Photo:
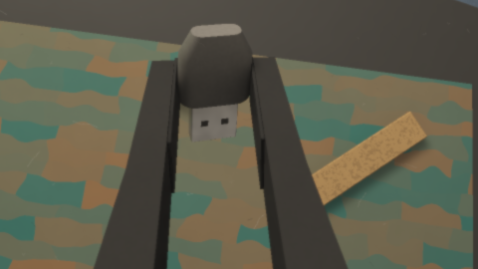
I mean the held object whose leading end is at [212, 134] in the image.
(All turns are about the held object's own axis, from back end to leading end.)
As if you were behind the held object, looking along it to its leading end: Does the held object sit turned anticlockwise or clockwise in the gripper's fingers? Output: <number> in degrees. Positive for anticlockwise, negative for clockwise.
11.4

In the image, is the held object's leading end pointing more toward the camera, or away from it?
Away

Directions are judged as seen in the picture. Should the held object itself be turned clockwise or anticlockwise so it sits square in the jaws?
Clockwise

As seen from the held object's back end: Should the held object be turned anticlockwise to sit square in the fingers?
No

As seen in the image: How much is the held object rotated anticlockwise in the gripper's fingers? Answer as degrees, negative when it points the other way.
11.4
